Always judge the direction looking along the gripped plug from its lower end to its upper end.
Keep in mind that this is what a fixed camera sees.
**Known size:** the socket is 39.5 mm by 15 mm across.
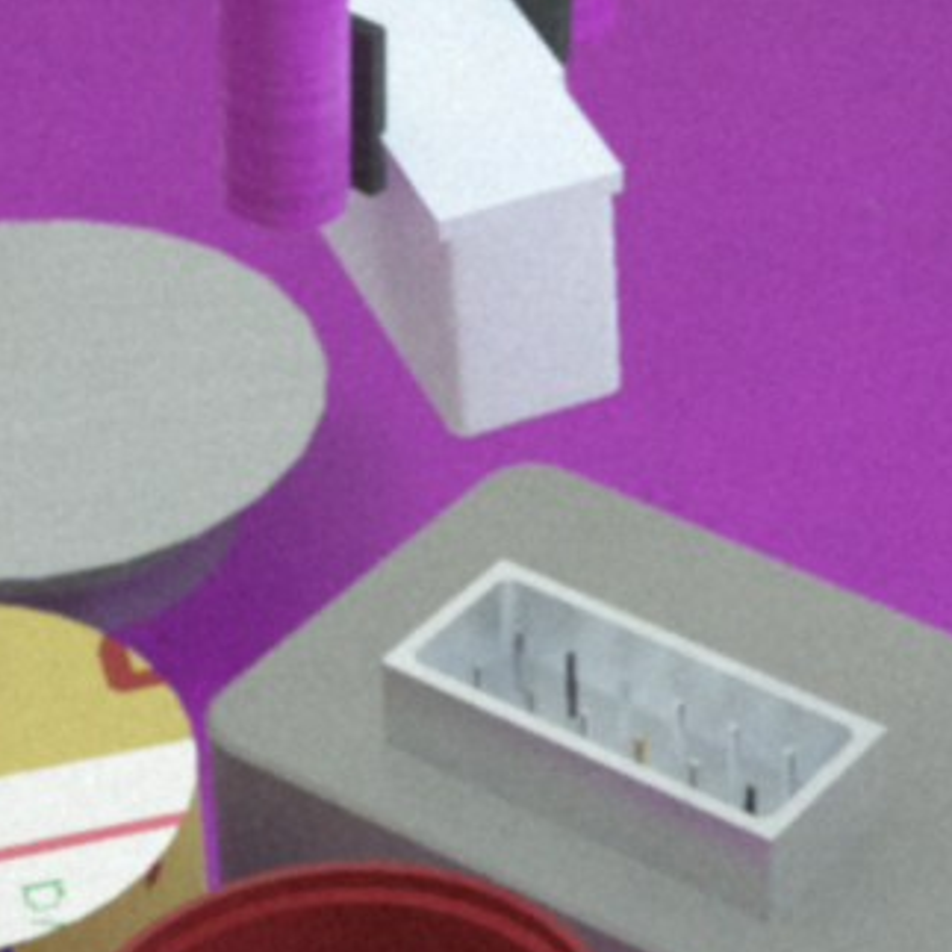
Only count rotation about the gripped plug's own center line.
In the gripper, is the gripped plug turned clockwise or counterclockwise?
counterclockwise
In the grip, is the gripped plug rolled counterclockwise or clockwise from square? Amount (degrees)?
31° counterclockwise
